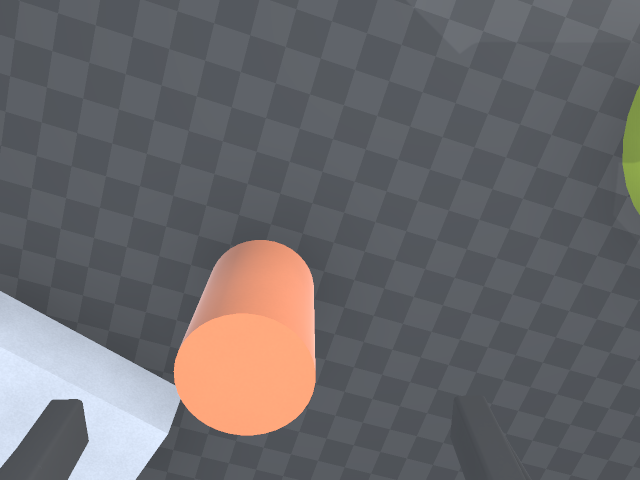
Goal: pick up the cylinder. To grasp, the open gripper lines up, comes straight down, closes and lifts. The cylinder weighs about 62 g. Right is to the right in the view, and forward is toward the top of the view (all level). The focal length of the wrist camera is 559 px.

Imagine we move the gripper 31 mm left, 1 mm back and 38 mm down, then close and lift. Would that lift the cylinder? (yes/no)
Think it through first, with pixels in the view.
Open fingertips: (34, 348) and (325, 346)
Their height above the table: 36 mm
Way in: clear.
The fingers overlap it by 22 mm from their tips.
Width at the pads: 38 mm
Once gripped, the pads press on it head-on.
Weight: about 62 g
Center of mass: (254, 326), 3 mm horizontally from the middle of where it's gripped
The pads can hold that.
Answer: yes
